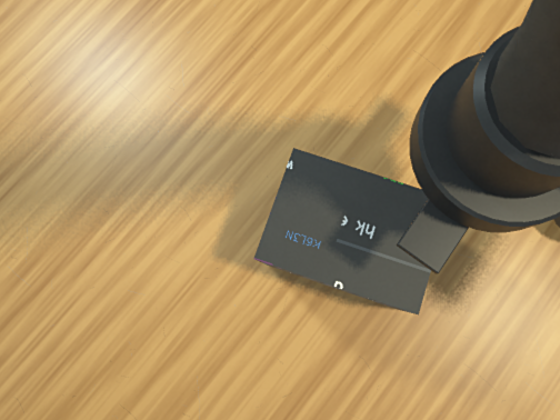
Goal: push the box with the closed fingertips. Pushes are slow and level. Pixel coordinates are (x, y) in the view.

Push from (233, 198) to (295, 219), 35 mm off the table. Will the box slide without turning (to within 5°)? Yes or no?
Yes
